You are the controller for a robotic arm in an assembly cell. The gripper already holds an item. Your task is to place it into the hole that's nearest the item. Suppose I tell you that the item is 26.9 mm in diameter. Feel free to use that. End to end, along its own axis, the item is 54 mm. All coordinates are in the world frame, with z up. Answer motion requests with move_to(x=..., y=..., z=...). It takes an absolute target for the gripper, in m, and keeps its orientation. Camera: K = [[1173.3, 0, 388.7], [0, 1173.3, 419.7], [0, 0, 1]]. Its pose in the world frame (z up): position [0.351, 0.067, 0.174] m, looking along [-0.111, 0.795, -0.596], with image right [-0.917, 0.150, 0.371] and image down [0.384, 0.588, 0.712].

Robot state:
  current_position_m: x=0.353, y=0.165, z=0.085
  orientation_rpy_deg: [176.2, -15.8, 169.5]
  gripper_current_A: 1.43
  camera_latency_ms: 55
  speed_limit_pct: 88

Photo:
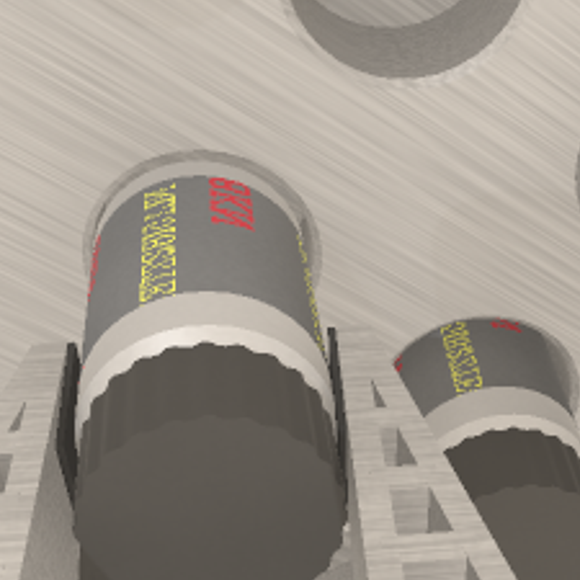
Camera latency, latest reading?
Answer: 55 ms
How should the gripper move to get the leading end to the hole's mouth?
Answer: move_to(x=0.353, y=0.173, z=0.078)
